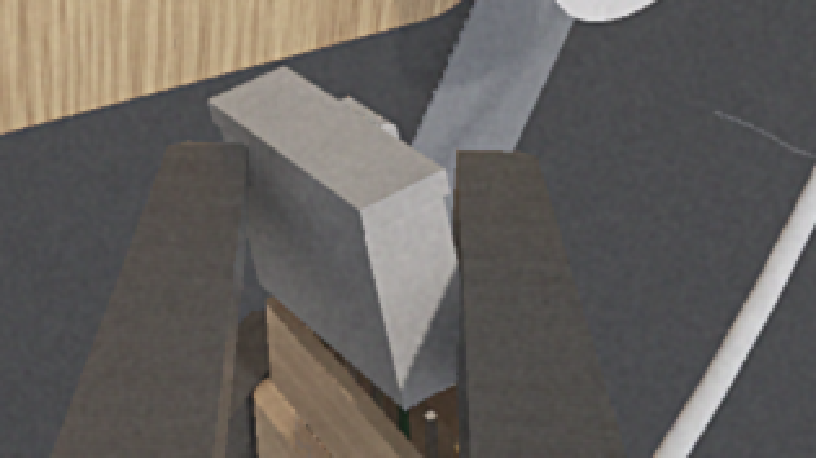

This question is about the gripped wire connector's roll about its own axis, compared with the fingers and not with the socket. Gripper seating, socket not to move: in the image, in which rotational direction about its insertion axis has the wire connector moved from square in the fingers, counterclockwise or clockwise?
Counterclockwise

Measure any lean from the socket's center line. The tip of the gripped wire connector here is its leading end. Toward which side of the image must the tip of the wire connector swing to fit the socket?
Left

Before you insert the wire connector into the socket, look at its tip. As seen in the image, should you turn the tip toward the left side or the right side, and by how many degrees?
The left side, 9 degrees

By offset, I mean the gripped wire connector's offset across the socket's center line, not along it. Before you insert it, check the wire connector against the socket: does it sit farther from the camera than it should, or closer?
Farther

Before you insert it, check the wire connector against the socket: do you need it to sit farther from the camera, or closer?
Closer

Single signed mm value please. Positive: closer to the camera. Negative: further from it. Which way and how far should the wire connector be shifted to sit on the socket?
2

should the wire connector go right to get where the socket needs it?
yes

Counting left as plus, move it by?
-3 mm

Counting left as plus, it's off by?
3 mm

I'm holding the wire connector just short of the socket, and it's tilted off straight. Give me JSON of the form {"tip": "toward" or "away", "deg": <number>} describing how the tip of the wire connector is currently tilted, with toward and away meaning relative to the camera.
{"tip": "toward", "deg": 5}

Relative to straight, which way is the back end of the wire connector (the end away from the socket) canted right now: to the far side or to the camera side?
Far side
